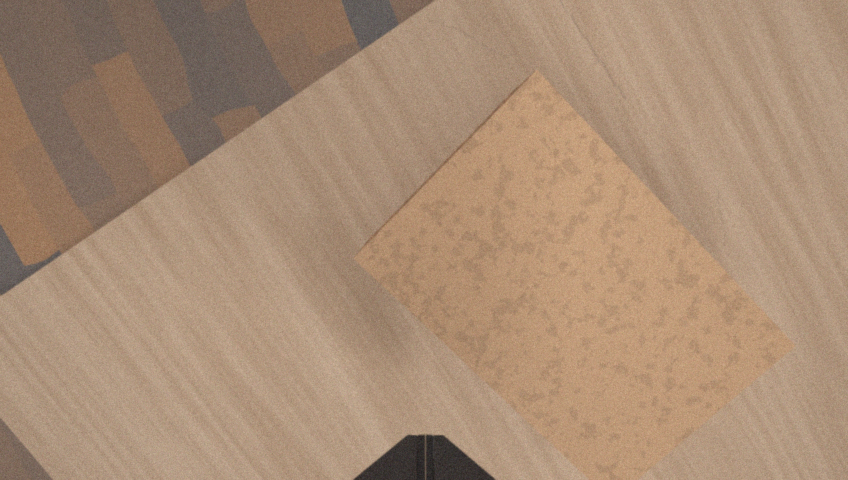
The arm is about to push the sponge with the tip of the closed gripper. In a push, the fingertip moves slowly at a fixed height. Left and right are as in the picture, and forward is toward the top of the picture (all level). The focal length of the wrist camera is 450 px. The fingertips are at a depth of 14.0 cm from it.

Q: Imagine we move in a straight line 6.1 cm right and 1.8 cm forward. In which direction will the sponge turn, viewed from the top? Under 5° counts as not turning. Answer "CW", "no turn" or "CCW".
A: CCW

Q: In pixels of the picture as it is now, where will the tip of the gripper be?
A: (627, 389)

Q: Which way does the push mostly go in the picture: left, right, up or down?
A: right

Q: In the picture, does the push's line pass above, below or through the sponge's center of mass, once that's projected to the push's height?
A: Below it

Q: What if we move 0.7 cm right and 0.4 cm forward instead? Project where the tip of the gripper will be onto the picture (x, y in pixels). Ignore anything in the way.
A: (447, 431)
